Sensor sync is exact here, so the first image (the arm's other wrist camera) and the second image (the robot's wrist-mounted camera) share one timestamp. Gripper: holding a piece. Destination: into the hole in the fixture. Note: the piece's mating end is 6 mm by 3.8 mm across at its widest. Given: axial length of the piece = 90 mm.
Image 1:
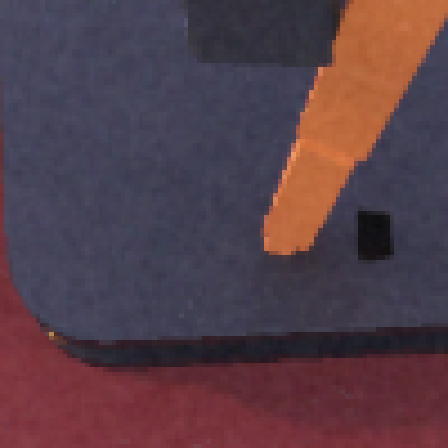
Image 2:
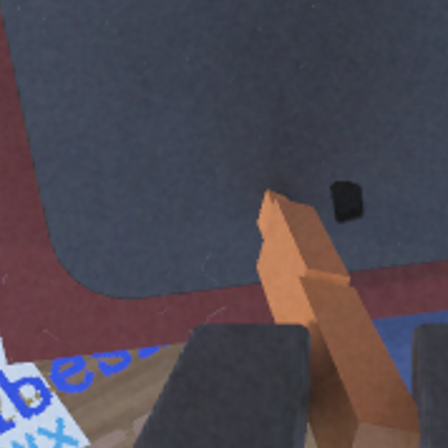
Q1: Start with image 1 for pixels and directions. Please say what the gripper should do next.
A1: Tilt the piece's tail end 7.9° left, pivoting on its tip. Twist it 22.9° counterclockwise, as seen from its tail end. Shift the piece 12.0 mm right and 1.2 mm away from the camera. Then guide it straight in.
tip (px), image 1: (283, 234)
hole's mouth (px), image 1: (375, 234)
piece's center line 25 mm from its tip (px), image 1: (312, 175)
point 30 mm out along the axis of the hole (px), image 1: (388, 163)
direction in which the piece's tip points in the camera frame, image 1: [-0.15, 0.07, 0.99]
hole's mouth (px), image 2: (347, 201)
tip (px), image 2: (272, 209)
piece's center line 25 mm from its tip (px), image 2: (294, 259)
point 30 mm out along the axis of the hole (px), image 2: (355, 267)
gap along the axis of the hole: 0.5 mm
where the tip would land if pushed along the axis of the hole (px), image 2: (272, 208)
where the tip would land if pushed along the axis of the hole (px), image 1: (283, 235)
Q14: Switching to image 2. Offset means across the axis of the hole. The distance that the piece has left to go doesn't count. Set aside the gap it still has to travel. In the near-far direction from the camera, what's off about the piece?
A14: It's too far from the camera.
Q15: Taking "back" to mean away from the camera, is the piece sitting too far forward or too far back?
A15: too far back
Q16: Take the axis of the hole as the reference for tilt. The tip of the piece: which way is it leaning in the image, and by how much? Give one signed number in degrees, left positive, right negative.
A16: 8.0°
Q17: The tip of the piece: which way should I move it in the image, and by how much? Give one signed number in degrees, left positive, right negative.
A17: -8.0°
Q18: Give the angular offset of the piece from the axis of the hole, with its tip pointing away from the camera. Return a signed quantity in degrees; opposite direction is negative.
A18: 1.0
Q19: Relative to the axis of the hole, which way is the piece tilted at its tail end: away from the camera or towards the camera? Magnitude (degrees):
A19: 1.0° towards
